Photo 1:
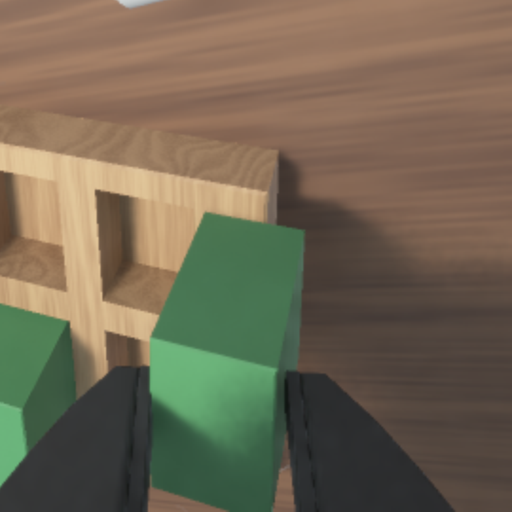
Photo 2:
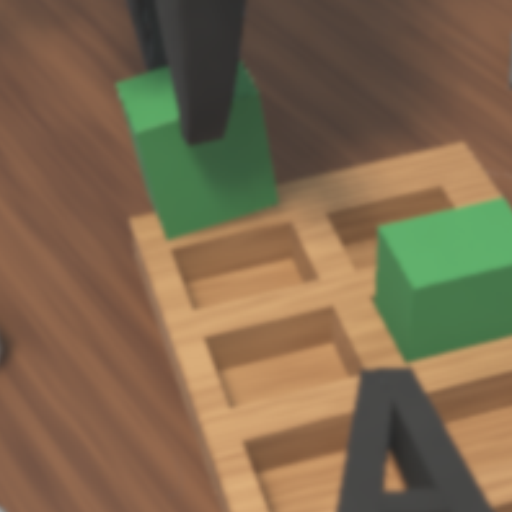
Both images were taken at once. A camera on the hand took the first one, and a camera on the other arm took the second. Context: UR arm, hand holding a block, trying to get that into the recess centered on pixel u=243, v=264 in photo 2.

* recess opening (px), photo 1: (145, 257)
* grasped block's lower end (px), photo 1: (252, 283)
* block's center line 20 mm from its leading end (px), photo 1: (227, 369)
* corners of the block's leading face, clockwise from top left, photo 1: (205, 210), (305, 229), (298, 356), (203, 333)
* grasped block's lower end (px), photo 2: (211, 198)
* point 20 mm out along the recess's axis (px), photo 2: (239, 192)
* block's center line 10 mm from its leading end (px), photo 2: (204, 165)
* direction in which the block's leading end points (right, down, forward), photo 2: [0.18, 0.67, 0.72]
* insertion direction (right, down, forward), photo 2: [0.07, 0.71, 0.70]
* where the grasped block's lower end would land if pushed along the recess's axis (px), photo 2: (212, 204)
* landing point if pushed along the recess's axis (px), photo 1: (253, 276)
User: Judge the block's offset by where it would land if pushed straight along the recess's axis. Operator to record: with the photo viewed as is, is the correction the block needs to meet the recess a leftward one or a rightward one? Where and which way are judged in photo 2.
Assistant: Rightward
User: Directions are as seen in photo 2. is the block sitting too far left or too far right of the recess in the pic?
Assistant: too far left
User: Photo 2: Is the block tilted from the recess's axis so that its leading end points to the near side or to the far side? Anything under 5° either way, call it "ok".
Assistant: ok
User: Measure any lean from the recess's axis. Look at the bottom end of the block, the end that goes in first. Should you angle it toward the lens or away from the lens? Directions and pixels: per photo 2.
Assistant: toward
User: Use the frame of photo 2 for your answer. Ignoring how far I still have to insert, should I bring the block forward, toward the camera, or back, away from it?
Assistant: I should bring it forward.
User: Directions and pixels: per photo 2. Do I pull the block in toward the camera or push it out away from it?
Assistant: Pull it in toward the camera, 19.9 mm.
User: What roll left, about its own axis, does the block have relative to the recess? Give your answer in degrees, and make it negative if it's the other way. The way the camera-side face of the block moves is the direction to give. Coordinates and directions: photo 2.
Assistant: -1
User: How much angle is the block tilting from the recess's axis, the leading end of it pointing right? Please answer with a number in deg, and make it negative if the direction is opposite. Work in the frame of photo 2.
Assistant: 7
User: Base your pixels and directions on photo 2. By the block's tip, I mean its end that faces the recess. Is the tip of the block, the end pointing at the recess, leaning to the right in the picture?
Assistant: Yes
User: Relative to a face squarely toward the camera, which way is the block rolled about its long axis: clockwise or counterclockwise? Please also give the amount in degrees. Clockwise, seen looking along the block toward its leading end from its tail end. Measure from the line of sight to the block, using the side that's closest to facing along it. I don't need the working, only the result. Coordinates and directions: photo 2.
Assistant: 7° counterclockwise
